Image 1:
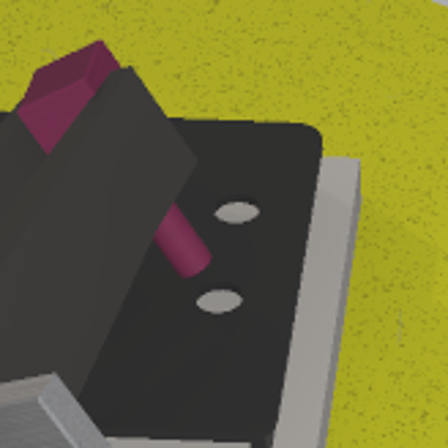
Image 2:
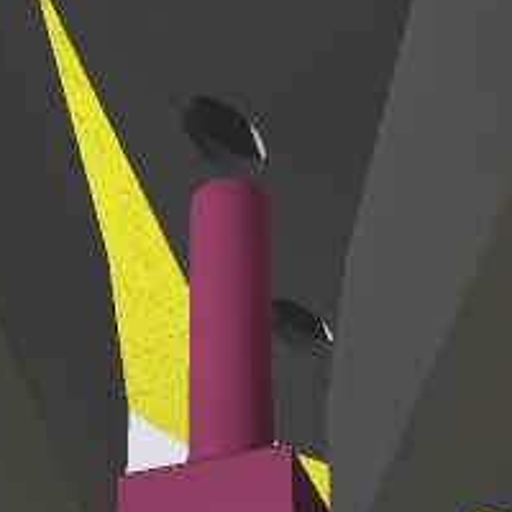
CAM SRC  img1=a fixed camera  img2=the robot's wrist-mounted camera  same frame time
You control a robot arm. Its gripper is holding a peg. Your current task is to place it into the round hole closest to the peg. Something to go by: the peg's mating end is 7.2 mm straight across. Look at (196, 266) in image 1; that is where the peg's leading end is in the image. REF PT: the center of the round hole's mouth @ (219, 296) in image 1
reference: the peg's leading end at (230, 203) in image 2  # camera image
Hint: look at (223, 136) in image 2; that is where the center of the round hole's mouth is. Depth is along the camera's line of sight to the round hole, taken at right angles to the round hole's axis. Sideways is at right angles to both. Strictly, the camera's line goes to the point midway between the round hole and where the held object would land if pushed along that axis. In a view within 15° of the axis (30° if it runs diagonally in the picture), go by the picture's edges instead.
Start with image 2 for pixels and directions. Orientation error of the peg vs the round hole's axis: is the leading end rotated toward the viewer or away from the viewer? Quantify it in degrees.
17.3° away

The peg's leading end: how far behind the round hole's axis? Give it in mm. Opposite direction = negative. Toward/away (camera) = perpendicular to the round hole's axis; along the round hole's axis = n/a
-2

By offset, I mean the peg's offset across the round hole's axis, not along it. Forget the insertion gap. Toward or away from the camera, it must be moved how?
Away from the camera

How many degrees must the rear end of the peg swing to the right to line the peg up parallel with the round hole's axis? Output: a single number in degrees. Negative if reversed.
-25.9

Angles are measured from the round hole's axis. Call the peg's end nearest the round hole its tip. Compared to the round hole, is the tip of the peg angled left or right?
Left.
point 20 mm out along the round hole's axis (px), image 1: (213, 213)
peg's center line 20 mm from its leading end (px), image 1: (138, 185)
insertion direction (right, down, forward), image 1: [-0.01, 0.80, 0.61]
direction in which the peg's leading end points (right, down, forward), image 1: [0.49, 0.76, 0.42]
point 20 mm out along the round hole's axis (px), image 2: (109, 298)
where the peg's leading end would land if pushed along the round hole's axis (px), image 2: (263, 155)
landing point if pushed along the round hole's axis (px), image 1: (198, 291)

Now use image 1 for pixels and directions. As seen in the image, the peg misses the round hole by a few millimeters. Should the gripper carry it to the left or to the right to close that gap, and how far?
To the right, 4 mm
